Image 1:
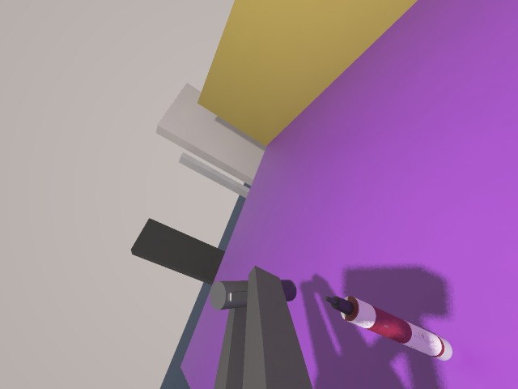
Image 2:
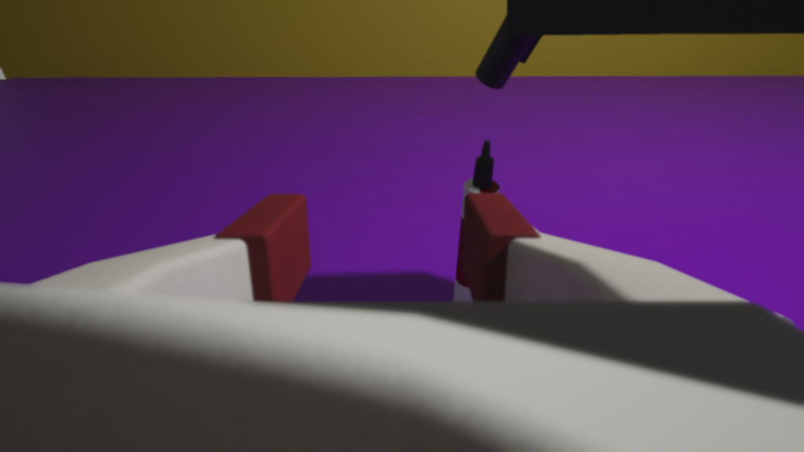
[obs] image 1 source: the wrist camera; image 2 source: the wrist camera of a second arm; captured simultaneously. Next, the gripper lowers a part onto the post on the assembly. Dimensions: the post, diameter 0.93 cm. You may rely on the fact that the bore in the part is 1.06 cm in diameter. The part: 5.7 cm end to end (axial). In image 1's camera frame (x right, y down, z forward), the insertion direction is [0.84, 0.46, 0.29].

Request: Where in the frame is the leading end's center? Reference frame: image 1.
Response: (288, 290)

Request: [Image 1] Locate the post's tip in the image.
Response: (325, 298)

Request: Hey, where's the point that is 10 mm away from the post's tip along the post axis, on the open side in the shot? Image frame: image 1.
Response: (314, 293)

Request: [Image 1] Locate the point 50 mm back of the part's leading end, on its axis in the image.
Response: (228, 294)

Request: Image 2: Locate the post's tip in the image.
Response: (487, 141)

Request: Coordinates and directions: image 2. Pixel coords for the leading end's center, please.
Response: (489, 79)

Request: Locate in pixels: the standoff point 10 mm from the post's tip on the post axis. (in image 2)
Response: (489, 119)

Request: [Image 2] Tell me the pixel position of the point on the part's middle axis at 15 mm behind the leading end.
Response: (508, 46)

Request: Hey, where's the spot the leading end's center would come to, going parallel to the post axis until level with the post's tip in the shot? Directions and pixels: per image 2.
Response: (482, 144)

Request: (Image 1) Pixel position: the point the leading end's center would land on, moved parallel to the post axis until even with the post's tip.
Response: (321, 304)

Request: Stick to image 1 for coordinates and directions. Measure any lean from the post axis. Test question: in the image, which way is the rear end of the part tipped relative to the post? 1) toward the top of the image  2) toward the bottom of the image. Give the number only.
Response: 2

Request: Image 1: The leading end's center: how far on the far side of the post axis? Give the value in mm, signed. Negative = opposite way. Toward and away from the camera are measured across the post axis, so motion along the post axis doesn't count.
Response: 2.4

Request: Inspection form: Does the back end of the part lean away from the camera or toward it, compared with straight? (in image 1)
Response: The back end leans 23° toward the camera.

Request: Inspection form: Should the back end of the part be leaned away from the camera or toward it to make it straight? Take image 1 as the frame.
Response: The back end should be leaned 23° away from the camera.

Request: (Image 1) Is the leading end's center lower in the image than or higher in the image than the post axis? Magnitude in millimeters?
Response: Lower, 4.8 mm

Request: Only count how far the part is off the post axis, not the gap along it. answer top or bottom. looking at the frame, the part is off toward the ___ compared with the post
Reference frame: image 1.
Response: bottom

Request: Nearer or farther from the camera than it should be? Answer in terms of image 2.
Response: nearer

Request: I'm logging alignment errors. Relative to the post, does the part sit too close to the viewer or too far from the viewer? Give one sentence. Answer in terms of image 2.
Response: It sits too close to the viewer.
